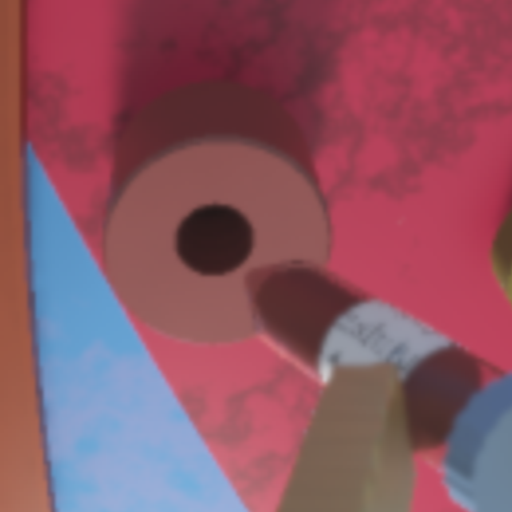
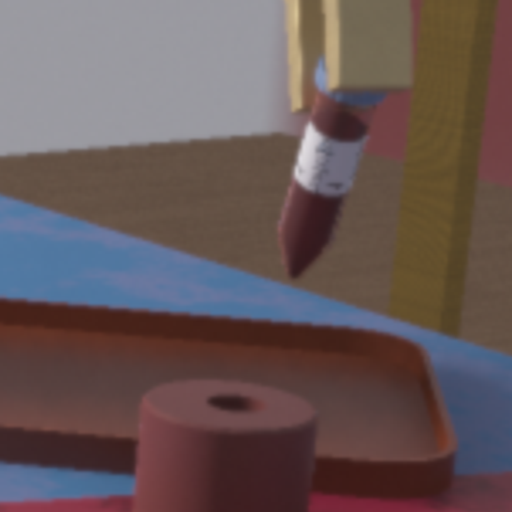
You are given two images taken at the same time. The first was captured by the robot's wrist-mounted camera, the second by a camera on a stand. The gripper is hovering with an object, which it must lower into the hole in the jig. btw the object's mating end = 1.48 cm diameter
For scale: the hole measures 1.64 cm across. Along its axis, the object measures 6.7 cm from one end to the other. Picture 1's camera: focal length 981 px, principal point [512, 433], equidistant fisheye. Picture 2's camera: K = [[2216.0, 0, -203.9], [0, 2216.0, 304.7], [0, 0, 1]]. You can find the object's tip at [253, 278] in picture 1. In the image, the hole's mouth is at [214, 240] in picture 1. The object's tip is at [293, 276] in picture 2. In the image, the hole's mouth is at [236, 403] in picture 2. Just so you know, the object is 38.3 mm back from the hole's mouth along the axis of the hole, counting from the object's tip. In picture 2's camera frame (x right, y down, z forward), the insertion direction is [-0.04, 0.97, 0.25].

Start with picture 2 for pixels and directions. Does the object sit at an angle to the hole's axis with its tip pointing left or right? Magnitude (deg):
9° left
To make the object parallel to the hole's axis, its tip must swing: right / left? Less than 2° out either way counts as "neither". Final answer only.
Right
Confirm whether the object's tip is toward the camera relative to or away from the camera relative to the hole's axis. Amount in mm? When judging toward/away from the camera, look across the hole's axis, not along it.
4.1 mm toward
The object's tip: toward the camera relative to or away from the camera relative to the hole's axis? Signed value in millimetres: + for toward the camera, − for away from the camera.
+4.1
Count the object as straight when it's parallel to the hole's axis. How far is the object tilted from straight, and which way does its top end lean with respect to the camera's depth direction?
23 degrees, top end toward the camera
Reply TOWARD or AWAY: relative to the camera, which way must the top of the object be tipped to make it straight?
AWAY
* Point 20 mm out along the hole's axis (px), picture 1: [218, 287]
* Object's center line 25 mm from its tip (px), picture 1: [335, 331]
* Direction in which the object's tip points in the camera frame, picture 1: [-0.67, -0.43, 0.61]
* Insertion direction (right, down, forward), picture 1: [-0.29, -0.60, 0.74]
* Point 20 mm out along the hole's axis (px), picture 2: [242, 333]
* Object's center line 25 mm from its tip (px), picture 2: [315, 202]
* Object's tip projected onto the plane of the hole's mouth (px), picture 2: [280, 412]
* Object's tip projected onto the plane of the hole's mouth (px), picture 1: [240, 187]
